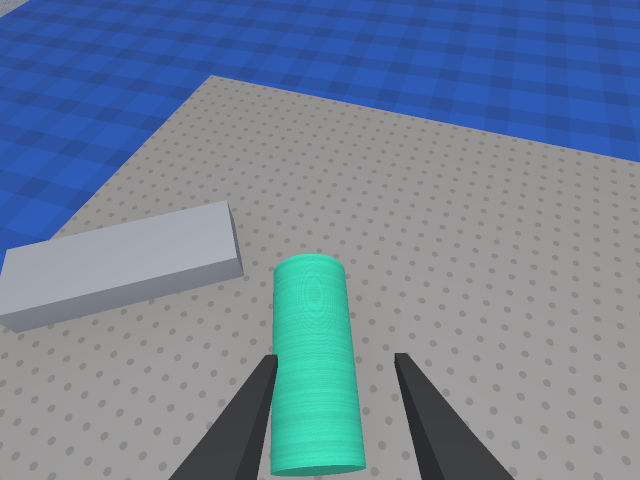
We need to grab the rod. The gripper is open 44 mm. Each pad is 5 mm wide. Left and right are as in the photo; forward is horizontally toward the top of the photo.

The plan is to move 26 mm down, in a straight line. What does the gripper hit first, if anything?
The rod

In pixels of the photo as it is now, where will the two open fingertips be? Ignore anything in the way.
[285, 379] and [387, 378]

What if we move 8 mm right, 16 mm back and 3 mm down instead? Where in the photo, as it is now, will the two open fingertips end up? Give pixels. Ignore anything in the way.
[297, 405] and [420, 403]

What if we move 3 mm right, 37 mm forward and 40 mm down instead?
[298, 313] and [383, 312]

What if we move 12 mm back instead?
[275, 391] and [397, 390]

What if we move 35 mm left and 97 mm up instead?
[10, 179] and [254, 172]

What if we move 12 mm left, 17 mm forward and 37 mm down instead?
[264, 350] and [355, 349]

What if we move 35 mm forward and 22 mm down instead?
[288, 302] and [380, 301]

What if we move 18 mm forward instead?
[280, 314] and [389, 312]
